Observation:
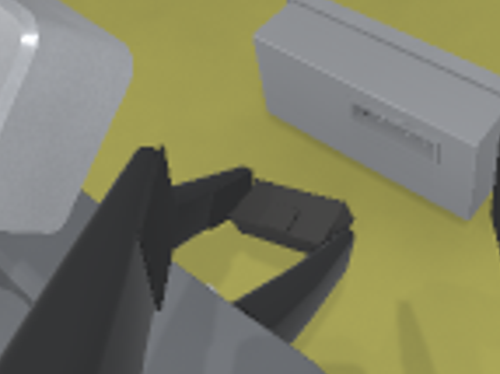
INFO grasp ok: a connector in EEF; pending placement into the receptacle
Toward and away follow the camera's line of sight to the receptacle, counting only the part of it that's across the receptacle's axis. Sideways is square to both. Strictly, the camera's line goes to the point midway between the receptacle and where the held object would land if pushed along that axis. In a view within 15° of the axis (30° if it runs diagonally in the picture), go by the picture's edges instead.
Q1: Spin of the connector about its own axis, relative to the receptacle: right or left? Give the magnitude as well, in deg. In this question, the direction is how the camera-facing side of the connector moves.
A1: 13 degrees left
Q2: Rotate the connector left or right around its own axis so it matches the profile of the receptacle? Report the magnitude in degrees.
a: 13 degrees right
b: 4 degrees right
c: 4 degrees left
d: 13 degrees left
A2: a
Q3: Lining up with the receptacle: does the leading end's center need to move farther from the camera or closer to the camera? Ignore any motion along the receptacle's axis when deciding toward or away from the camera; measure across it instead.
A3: farther
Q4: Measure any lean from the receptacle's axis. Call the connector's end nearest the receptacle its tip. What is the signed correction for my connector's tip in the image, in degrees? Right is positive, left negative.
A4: 11°
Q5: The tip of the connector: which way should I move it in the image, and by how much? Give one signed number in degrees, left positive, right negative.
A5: -11°
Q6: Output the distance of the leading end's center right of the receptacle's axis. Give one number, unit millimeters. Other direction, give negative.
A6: -6
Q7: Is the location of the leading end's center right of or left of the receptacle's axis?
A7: left
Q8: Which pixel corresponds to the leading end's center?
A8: (304,197)
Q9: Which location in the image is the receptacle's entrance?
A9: (391,131)
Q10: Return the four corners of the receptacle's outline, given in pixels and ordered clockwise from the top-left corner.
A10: (350,101), (433,144), (433,161), (352,119)
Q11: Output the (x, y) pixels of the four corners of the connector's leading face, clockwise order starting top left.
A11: (255,177), (346,201), (355,218), (266,194)
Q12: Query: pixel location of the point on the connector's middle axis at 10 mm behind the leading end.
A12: (287,224)
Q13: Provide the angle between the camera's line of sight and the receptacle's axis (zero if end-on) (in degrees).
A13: 58
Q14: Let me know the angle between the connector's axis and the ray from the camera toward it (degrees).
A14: 67
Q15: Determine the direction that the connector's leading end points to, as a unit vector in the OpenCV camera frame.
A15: [0.47, -0.69, 0.55]
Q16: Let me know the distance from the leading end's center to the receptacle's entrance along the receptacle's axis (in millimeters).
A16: 44
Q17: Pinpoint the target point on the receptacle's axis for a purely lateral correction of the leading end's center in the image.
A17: (309,220)
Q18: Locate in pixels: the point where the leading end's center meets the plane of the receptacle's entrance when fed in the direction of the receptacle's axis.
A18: (389,107)
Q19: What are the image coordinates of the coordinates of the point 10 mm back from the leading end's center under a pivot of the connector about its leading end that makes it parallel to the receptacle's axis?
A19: (282,220)
